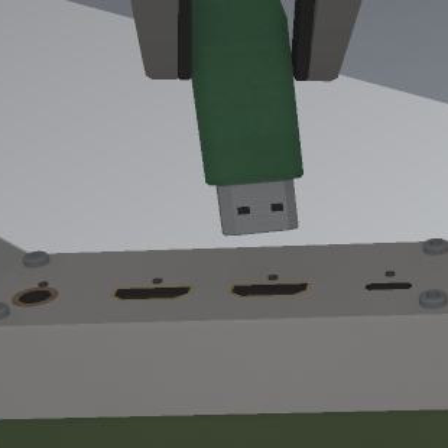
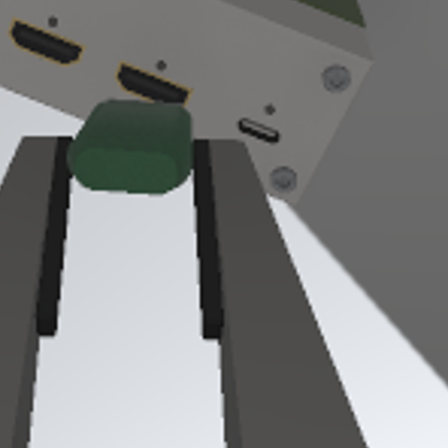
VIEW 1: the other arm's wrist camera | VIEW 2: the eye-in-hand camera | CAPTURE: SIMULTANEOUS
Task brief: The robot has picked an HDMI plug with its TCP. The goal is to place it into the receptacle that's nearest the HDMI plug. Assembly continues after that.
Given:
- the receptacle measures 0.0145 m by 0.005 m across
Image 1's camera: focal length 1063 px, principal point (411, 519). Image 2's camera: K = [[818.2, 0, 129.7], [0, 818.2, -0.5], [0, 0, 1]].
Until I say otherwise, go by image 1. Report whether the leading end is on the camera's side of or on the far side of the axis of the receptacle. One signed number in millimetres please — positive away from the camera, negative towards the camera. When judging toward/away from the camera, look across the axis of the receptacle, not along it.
0.2

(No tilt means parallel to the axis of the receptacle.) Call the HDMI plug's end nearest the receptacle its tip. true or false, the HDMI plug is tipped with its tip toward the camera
true

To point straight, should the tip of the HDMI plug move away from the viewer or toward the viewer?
away

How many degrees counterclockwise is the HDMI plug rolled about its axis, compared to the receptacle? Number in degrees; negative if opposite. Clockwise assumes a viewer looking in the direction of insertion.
19

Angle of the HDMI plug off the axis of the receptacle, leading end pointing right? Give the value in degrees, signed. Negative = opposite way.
-1

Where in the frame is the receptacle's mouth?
(269, 289)

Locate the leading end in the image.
(261, 232)

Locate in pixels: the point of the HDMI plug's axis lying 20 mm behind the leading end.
(247, 117)

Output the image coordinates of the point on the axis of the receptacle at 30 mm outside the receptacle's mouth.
(247, 131)

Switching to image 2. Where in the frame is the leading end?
(144, 112)

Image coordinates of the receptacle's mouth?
(151, 87)

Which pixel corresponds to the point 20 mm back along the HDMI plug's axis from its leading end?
(137, 136)

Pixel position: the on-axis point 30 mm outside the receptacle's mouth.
(129, 164)

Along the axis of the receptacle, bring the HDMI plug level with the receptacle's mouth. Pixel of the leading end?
(152, 86)

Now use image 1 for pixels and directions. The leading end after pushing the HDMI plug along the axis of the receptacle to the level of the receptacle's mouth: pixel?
(269, 289)
